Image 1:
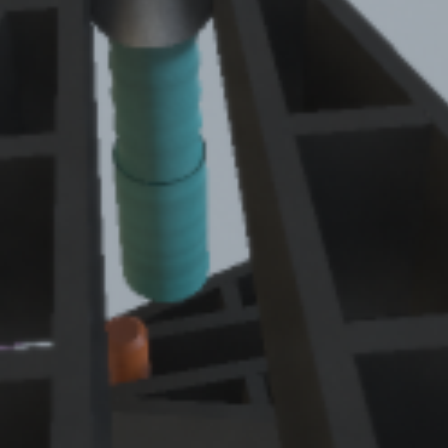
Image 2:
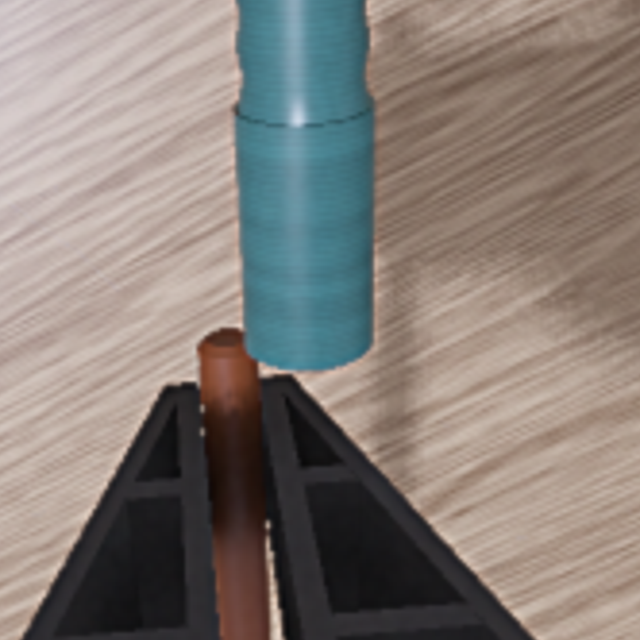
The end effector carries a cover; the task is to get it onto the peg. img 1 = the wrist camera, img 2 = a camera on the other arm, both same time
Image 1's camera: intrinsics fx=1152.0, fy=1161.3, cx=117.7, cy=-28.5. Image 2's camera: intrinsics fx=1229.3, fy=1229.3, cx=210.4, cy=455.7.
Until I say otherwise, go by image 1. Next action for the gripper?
Move the cover 6.1 mm left and 7.7 mm to the near side. Then push it straight on.
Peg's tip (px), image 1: [123, 330]
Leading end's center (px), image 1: [165, 268]
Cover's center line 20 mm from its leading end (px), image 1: [159, 158]
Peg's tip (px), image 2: [226, 337]
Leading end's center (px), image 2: [309, 343]
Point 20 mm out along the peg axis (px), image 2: [213, 128]
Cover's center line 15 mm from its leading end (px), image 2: [305, 181]
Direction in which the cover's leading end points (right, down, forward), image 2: [0.06, 0.85, 0.52]
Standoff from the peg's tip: 2.0 mm
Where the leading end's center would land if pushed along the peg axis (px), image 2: [309, 364]
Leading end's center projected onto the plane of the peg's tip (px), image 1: [166, 278]

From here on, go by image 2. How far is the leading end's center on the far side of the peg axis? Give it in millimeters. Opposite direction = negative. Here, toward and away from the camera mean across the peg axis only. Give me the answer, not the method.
-6.3
